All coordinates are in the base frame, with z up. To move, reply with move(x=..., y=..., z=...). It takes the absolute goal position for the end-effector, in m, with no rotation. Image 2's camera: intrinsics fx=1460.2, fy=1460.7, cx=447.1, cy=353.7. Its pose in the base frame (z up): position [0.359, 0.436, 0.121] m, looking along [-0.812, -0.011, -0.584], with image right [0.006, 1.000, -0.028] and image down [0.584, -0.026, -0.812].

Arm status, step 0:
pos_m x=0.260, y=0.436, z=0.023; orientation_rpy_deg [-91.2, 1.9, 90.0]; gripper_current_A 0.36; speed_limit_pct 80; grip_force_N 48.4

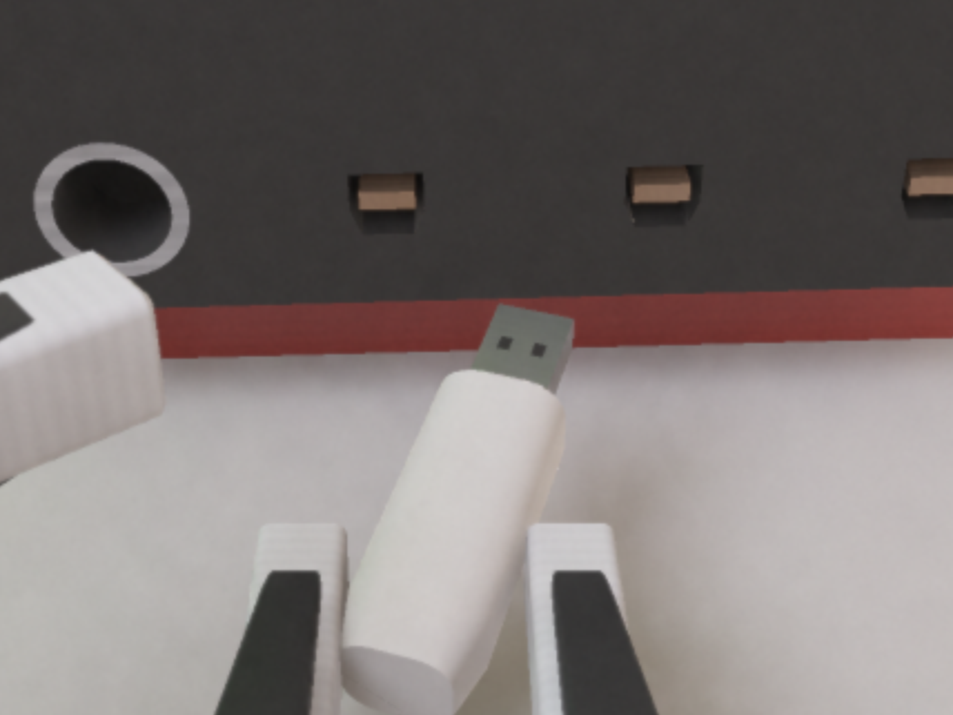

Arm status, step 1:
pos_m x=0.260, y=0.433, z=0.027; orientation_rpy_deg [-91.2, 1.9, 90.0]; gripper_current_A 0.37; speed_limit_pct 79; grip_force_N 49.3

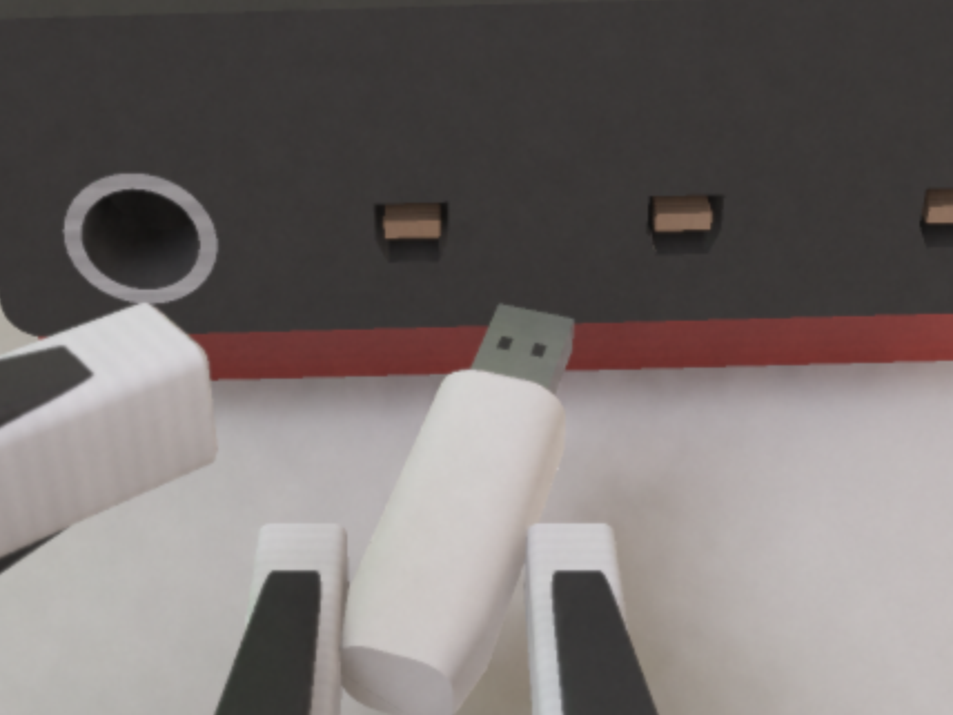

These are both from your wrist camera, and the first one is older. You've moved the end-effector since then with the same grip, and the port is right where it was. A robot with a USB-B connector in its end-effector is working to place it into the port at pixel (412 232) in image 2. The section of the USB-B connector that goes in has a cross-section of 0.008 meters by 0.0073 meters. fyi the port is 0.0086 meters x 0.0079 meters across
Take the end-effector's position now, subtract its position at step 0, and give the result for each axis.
x=0.000, y=-0.003, z=0.004

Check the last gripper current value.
0.37 A

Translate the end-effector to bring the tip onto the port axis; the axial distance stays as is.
move(x=0.260, y=0.420, z=0.028)
